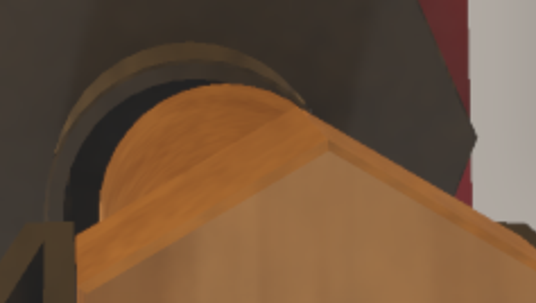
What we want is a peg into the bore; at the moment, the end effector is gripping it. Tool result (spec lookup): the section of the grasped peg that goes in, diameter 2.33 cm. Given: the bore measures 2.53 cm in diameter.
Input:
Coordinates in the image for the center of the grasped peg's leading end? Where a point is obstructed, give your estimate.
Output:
(224, 208)

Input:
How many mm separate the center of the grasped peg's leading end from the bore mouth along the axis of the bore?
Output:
Hard to tell when looking along the axis: roughly 0 to 15 mm. A side view would help.

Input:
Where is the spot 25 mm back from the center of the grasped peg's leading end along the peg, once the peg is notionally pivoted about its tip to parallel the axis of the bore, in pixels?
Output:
(244, 280)

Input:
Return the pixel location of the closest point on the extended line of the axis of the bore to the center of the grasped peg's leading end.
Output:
(198, 220)

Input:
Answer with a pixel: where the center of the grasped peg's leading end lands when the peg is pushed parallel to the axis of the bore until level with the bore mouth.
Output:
(223, 203)

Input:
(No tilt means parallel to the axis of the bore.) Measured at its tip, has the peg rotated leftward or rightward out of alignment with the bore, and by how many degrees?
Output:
Leftward, 3°

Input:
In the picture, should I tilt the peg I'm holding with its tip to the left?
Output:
No

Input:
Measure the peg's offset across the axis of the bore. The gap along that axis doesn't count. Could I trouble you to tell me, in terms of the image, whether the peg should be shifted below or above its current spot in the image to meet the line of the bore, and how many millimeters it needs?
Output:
Below, 1 mm

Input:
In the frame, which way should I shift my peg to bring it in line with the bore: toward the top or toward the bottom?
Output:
bottom

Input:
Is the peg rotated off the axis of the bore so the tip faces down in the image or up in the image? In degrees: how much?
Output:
up, 1°

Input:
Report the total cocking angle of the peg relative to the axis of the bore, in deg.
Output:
3°
